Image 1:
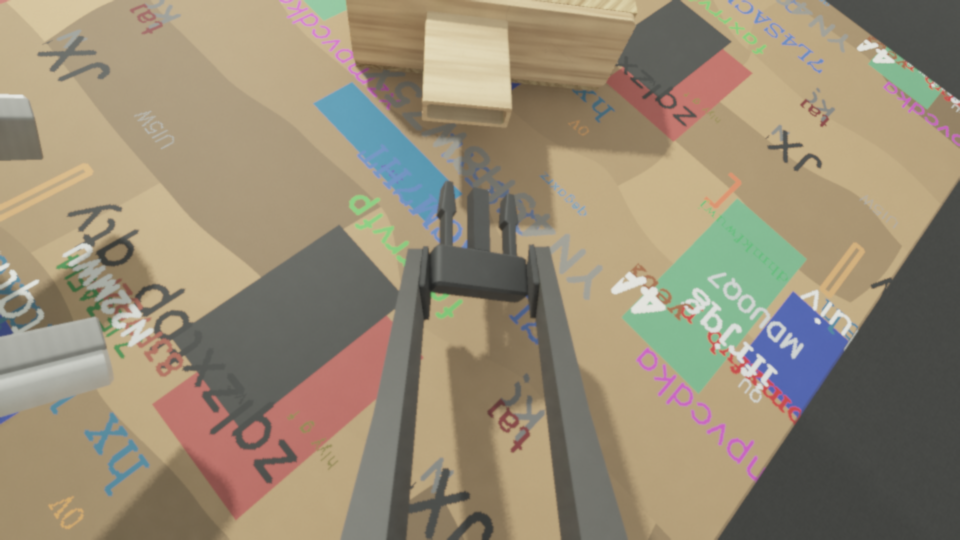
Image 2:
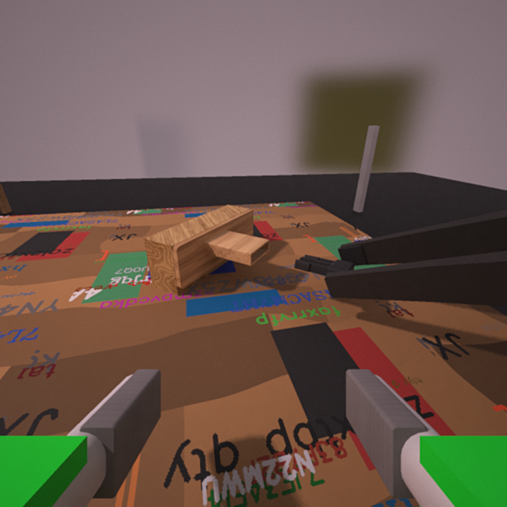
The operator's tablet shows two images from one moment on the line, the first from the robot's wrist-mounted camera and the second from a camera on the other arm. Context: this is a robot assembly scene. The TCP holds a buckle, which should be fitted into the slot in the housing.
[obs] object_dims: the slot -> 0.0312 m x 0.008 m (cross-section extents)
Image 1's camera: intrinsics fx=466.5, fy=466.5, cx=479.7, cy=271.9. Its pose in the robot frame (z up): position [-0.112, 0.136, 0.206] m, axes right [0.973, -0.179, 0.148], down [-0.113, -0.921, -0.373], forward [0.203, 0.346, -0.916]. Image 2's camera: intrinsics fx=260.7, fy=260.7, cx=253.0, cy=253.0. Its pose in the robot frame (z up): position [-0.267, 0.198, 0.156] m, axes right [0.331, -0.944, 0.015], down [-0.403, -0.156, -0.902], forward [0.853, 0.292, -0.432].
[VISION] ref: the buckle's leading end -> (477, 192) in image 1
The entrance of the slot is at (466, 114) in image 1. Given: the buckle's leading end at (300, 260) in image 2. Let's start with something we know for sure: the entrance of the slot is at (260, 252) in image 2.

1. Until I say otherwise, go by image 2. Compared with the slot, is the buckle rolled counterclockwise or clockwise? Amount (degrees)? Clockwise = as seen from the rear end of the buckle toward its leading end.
14° clockwise

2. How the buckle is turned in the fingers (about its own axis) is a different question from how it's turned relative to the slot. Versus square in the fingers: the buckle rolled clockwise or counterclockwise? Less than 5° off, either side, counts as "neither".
Clockwise

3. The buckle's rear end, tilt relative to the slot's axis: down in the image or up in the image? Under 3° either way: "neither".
neither

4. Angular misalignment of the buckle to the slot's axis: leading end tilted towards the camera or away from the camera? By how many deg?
0°

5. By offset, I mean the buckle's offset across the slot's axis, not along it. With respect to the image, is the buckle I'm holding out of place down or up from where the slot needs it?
up

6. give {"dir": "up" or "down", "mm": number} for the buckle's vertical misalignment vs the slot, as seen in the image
{"dir": "up", "mm": 1}

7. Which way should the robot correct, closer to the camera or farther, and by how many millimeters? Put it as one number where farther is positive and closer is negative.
-4 mm

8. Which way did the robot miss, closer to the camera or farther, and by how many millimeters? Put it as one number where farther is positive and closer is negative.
+4 mm

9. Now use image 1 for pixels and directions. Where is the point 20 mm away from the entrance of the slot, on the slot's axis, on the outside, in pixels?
(466, 156)

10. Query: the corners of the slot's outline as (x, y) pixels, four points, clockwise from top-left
(427, 103), (507, 111), (503, 124), (426, 117)

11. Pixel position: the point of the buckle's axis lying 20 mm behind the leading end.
(478, 241)

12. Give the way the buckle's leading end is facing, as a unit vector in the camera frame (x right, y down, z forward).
[-0.02, -0.92, 0.38]

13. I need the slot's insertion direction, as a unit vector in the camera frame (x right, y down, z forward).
[-0.02, -0.93, 0.37]

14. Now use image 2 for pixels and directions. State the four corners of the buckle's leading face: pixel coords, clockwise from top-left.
(295, 259), (305, 254), (304, 262), (294, 268)

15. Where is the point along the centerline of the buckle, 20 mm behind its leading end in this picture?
(324, 266)

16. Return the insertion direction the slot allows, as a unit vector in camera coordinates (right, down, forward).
[-0.88, -0.22, 0.43]

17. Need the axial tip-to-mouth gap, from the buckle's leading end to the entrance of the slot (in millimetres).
34

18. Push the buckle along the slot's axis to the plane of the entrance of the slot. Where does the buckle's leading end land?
(262, 251)

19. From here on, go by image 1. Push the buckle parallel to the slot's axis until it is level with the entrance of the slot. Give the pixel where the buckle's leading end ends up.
(476, 117)
